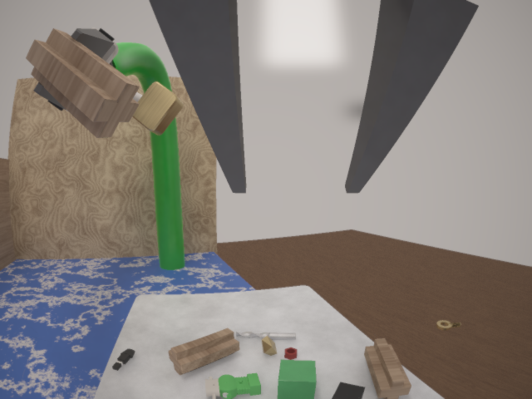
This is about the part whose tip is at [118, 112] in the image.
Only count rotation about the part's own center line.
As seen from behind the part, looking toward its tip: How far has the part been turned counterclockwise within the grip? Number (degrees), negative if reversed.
-13

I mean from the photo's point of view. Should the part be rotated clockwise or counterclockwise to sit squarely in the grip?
Clockwise
